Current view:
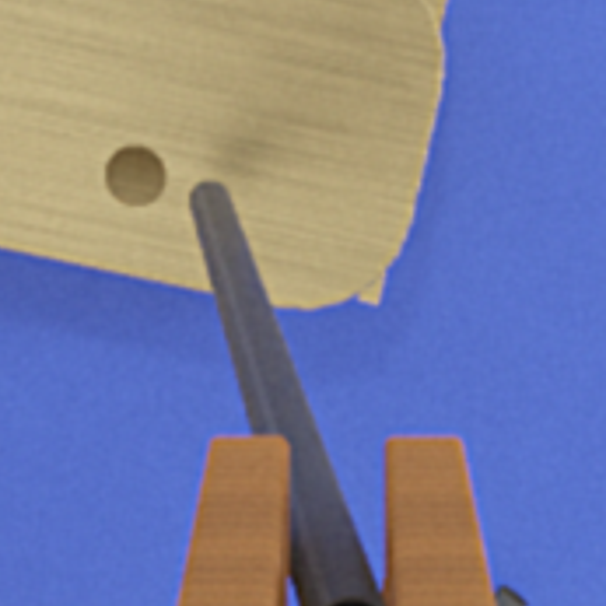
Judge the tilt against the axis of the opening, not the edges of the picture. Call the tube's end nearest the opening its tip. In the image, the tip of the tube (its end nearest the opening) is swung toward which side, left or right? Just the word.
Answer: left
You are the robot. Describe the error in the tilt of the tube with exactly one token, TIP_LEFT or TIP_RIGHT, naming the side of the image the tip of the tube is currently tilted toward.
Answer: TIP_LEFT
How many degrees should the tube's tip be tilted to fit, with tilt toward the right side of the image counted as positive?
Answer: 8°
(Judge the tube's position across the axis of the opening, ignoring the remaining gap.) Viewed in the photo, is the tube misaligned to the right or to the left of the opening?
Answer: Right
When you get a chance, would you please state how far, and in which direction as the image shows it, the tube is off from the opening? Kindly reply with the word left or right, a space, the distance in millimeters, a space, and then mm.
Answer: right 12.2 mm
